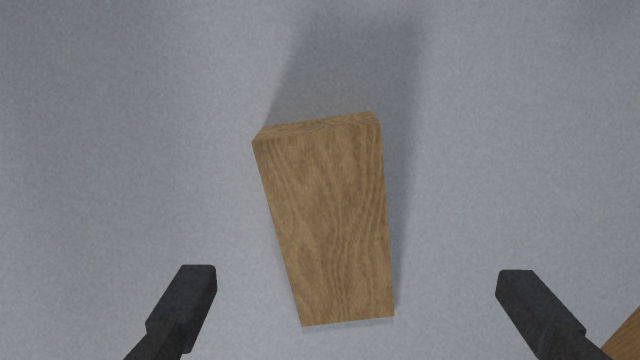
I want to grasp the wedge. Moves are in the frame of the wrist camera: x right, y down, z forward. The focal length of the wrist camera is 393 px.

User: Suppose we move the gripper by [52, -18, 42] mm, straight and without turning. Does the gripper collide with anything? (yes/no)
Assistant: yes
